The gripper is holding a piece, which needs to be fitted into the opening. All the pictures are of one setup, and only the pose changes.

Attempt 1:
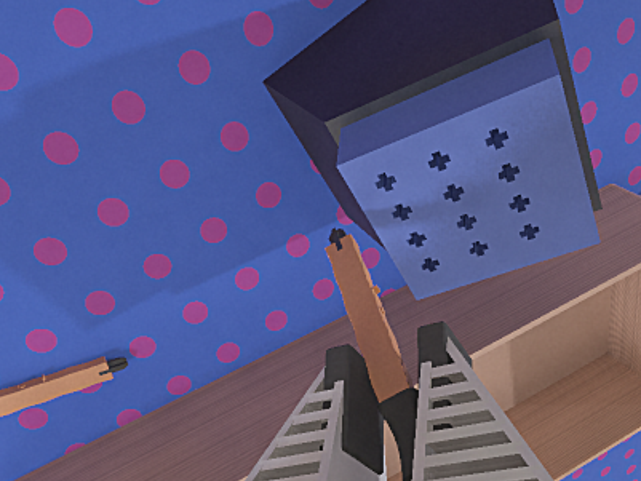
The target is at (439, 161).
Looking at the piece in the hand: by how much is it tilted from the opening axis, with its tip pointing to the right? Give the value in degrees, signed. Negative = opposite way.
-17
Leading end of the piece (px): (335, 231)

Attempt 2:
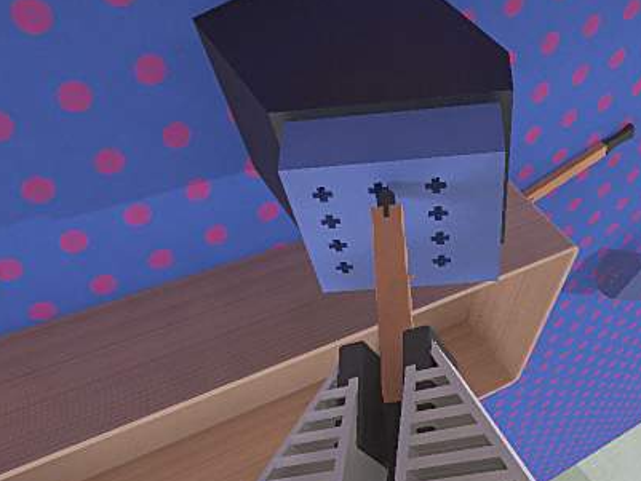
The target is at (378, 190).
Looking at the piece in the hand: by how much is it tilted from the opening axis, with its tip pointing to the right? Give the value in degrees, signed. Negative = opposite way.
-4
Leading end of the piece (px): (385, 192)

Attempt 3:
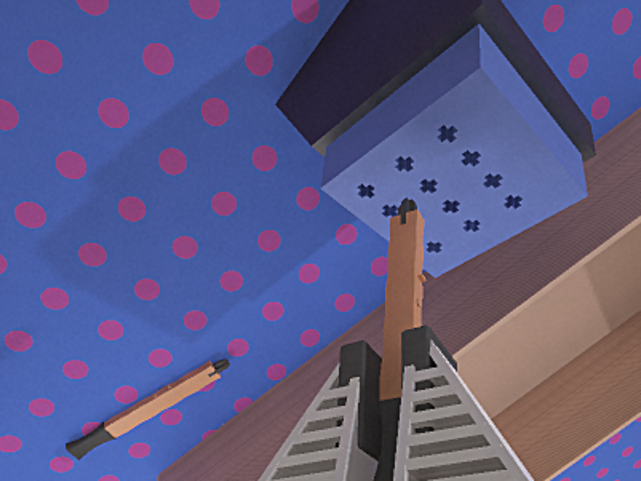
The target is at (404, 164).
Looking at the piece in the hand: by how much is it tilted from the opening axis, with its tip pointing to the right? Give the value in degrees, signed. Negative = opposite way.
0
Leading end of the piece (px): (408, 201)

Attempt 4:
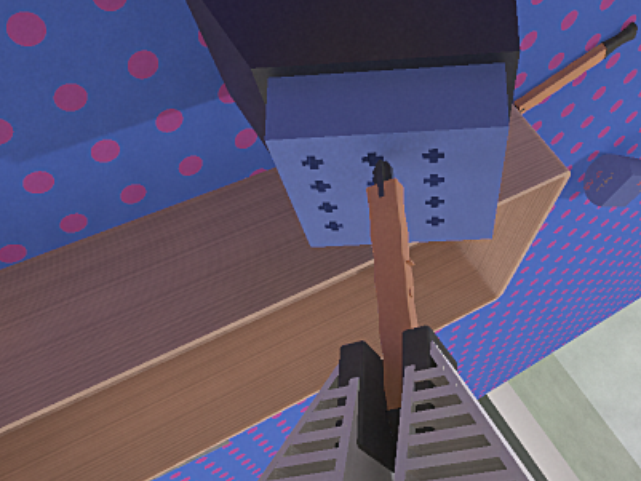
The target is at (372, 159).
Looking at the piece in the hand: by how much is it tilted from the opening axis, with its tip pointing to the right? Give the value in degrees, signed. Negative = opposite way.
-5
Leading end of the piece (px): (382, 163)

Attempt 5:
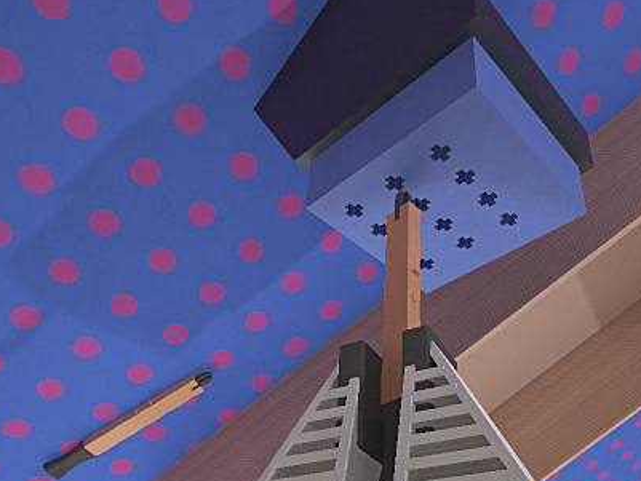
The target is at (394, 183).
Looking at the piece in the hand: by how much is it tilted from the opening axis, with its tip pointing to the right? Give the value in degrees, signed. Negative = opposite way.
1
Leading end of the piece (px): (403, 194)

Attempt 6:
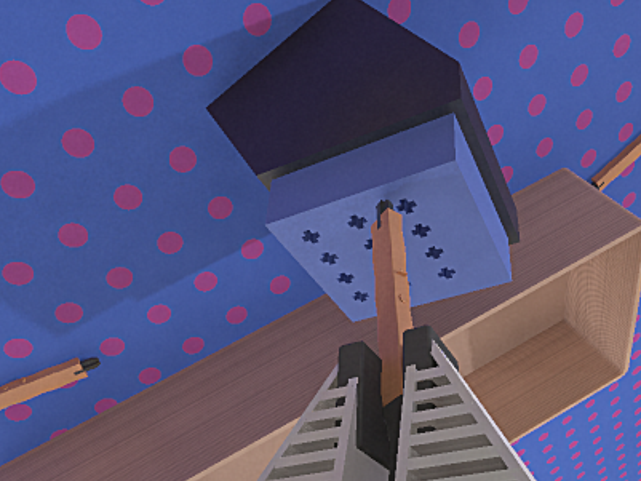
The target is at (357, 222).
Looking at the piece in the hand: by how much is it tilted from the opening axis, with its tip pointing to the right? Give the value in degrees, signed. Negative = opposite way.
-4
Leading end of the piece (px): (384, 203)

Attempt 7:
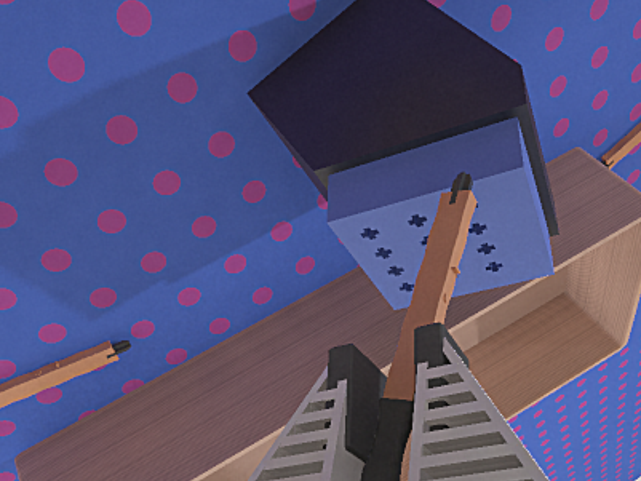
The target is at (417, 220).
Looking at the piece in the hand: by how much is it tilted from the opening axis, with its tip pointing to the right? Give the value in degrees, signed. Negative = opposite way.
16
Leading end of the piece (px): (465, 175)

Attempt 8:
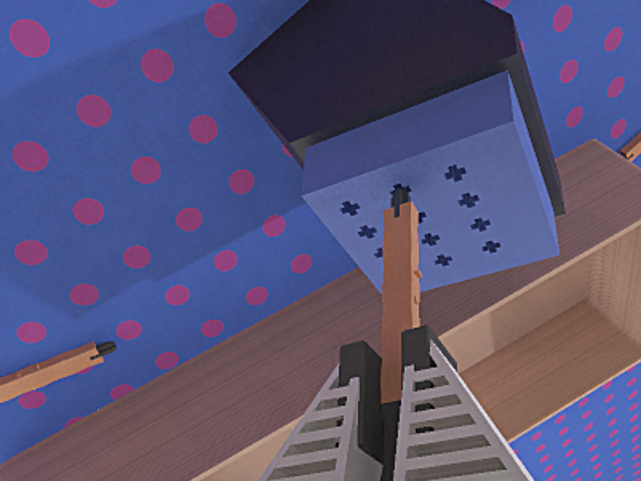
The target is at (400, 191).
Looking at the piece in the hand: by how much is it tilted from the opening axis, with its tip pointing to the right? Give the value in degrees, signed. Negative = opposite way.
0
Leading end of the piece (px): (400, 192)
